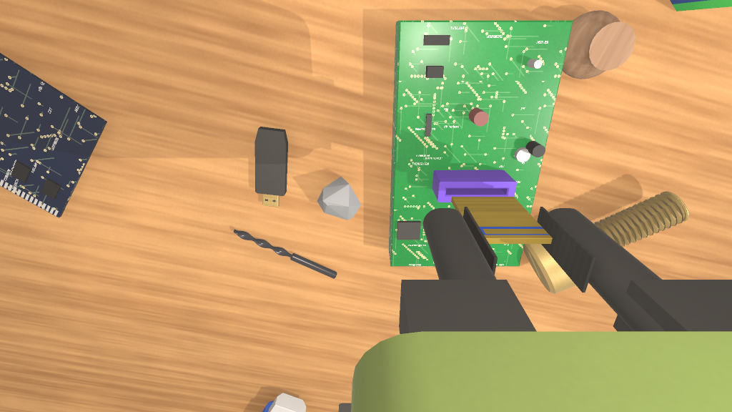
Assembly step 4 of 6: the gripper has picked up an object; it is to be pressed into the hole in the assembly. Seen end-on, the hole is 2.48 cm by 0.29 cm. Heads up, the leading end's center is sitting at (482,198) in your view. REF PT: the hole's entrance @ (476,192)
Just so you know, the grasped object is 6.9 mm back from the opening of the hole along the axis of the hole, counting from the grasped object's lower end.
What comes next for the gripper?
It's lined up and straight, so guide it straight in.
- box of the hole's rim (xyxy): [445, 188, 508, 195]
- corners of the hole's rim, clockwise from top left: (446,188), (508,188), (506,195), (445,195)
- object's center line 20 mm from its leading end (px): (499,223)
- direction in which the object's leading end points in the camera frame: [0.00, -0.43, 0.90]
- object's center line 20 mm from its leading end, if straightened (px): (499,223)
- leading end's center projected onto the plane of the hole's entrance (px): (477,191)
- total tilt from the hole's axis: 0°
